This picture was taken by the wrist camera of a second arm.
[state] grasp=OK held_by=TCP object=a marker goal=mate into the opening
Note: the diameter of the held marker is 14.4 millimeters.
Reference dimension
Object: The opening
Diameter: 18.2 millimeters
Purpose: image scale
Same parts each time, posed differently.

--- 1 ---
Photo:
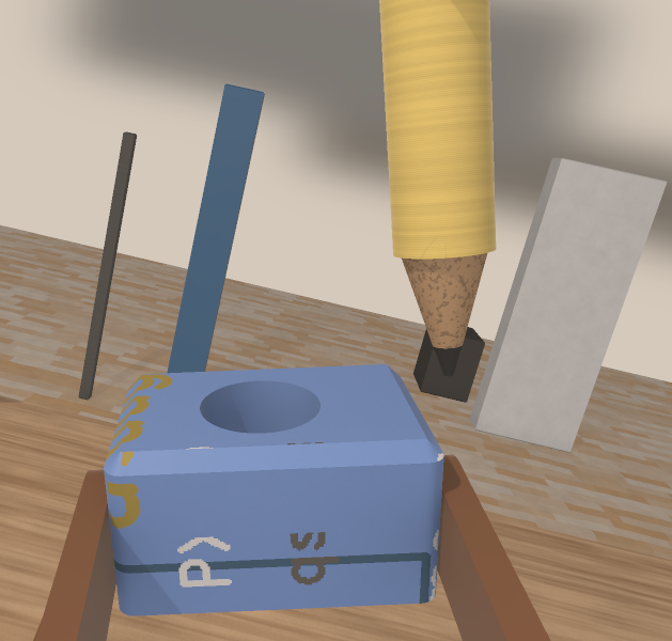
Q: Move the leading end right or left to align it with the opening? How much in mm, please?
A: left, 28 mm
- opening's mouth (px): [260, 405]

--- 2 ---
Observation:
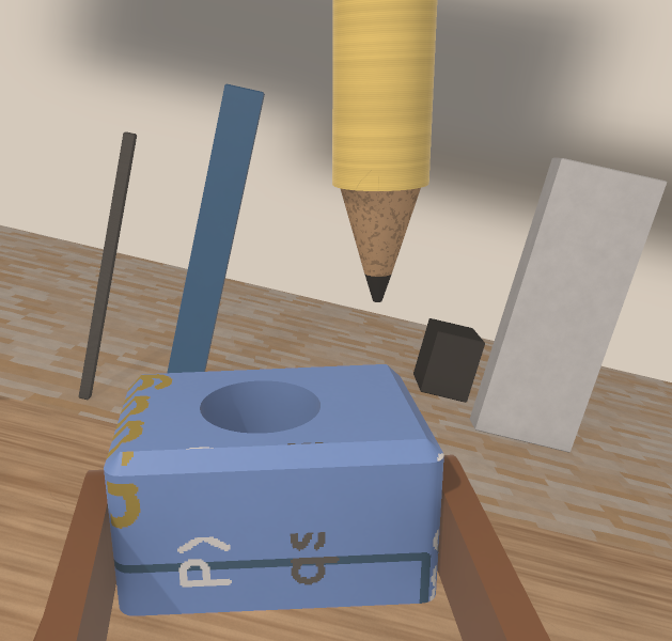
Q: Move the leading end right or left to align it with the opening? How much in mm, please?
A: left, 18 mm
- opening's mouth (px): [260, 405]

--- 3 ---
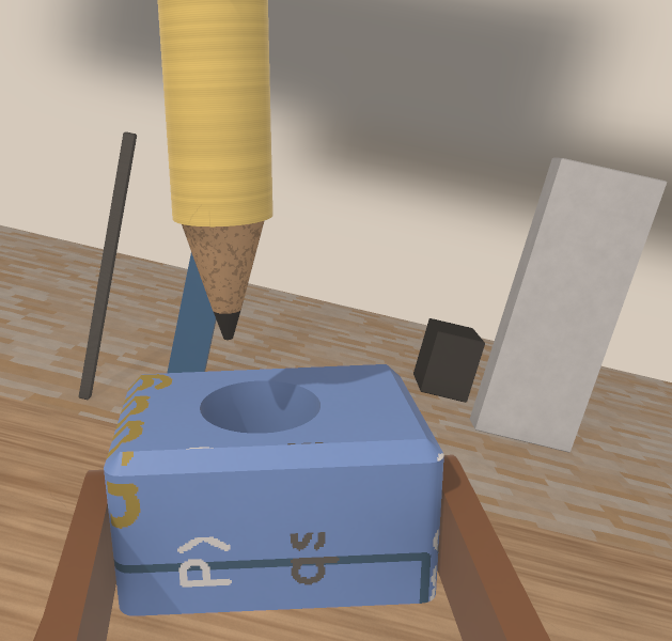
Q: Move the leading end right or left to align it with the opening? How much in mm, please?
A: right, 4 mm
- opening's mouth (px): [260, 405]

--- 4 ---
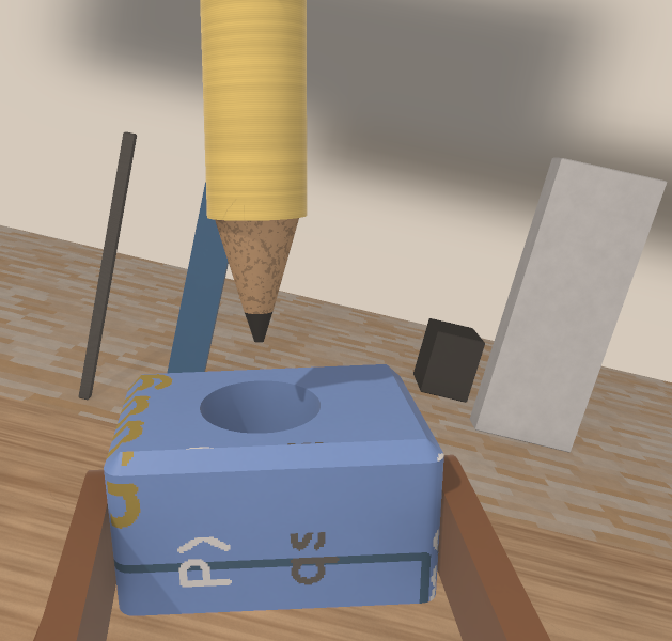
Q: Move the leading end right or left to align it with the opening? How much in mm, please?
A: 0 mm
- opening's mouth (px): [260, 405]

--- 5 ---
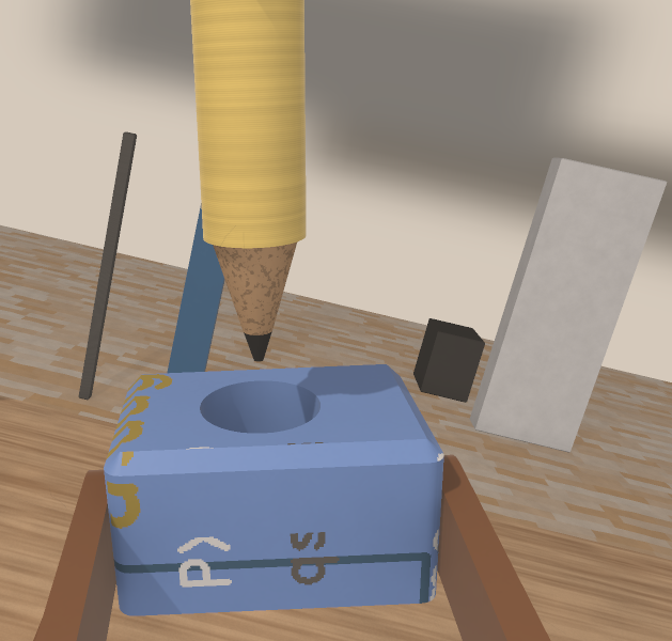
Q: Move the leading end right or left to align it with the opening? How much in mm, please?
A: 0 mm
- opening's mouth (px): [260, 405]

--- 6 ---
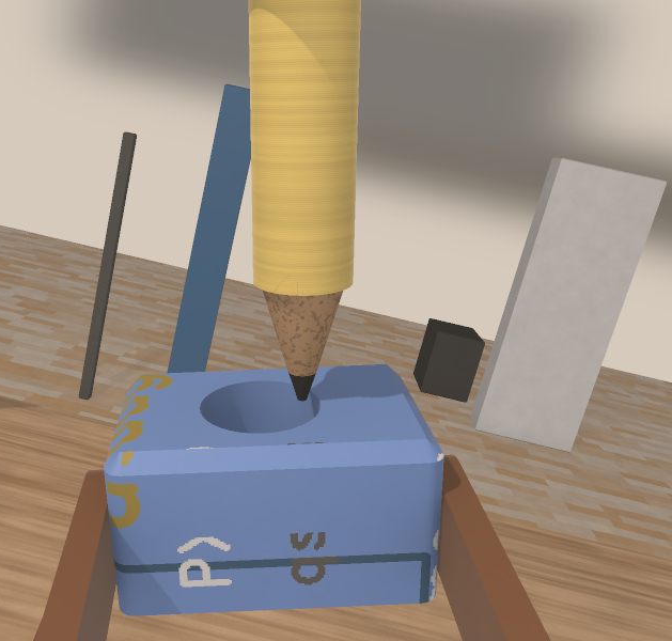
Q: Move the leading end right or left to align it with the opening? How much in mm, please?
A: left, 6 mm
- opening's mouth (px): [260, 405]

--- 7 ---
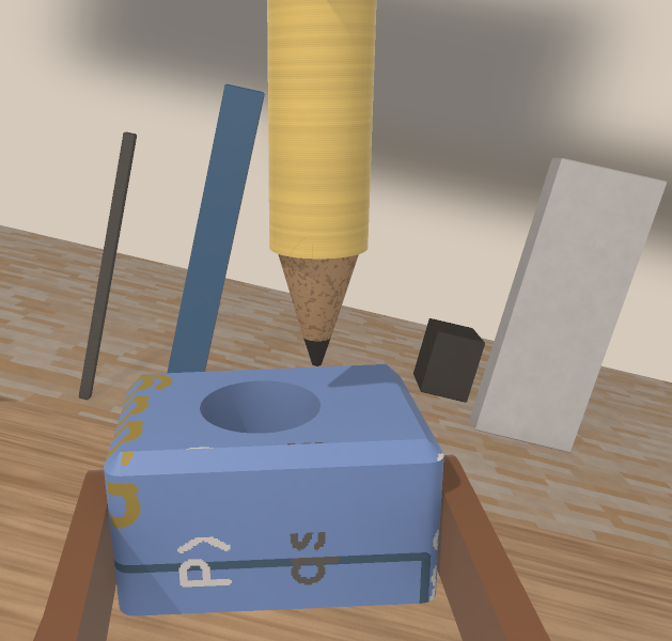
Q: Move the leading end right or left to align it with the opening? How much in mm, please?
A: left, 9 mm
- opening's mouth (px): [260, 405]

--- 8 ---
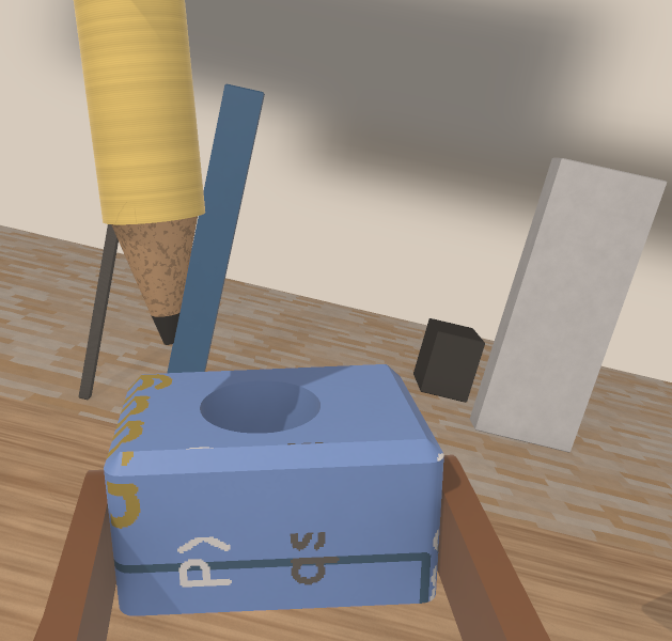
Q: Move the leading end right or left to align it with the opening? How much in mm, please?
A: right, 13 mm
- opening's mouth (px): [260, 405]
